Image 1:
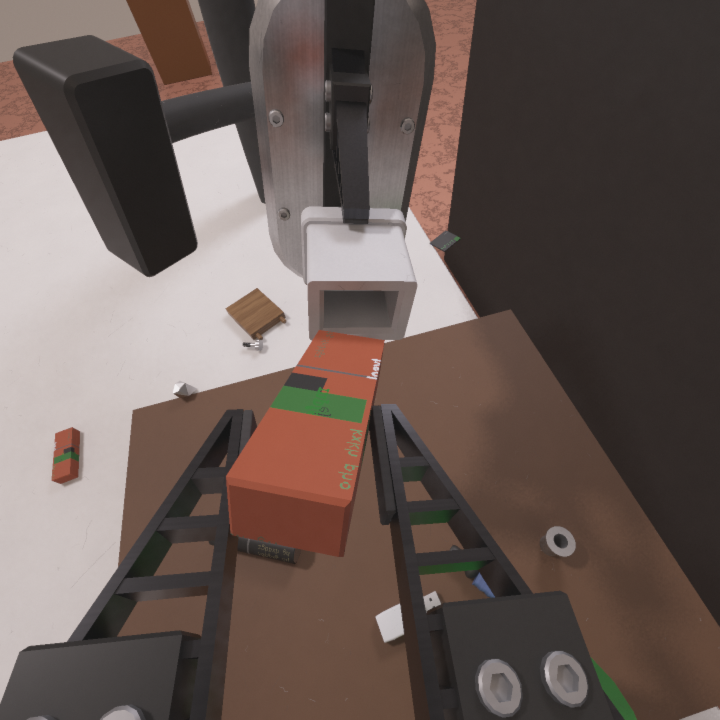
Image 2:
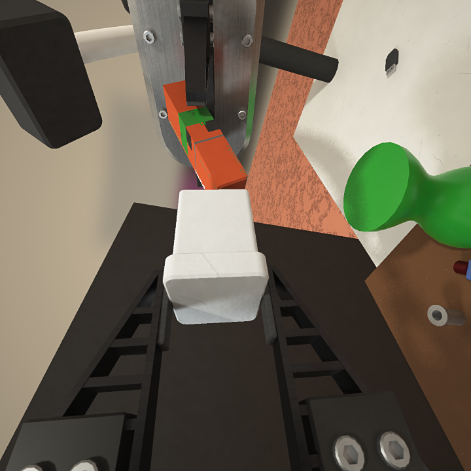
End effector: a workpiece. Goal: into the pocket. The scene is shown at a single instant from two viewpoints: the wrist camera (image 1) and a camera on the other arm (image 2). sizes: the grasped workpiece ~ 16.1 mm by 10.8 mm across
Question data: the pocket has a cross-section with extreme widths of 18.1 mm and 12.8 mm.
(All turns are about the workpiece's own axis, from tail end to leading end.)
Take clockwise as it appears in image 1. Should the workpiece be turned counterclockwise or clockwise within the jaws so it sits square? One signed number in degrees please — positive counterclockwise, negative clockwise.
4
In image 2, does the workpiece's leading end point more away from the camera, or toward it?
toward
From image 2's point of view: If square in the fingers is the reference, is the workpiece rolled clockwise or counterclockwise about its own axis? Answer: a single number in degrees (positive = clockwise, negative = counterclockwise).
-4
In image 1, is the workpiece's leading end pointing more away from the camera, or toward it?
away
